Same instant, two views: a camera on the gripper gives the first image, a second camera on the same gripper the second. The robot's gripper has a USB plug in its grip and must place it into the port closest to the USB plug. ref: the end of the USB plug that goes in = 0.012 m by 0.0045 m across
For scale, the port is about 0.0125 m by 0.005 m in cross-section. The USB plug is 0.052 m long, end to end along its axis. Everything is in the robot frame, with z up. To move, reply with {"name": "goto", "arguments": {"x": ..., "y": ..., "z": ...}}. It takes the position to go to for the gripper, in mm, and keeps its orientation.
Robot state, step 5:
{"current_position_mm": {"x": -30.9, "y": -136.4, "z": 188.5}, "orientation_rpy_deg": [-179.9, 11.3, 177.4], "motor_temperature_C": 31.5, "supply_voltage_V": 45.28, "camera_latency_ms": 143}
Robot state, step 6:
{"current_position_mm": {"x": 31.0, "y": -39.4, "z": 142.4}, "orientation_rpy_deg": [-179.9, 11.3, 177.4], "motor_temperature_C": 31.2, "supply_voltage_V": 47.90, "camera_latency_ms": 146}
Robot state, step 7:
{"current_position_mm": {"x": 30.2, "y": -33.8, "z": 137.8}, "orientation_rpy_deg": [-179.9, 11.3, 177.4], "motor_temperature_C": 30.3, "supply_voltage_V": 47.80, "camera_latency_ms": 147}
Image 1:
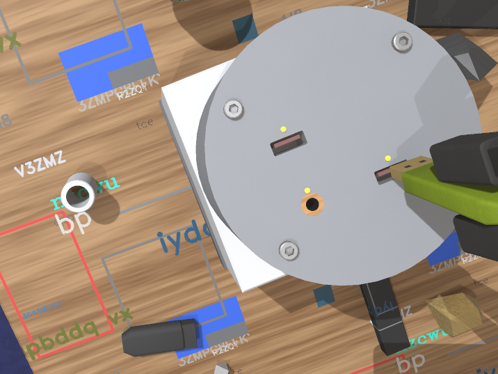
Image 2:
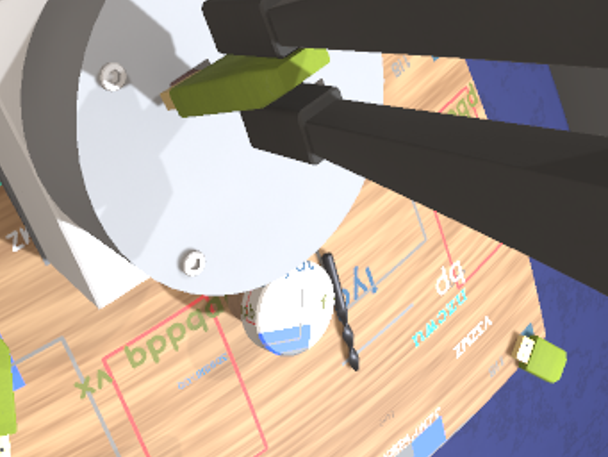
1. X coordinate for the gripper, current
30.2 mm

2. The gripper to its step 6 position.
{"name": "goto", "arguments": {"x": 31.0, "y": -39.4, "z": 142.4}}
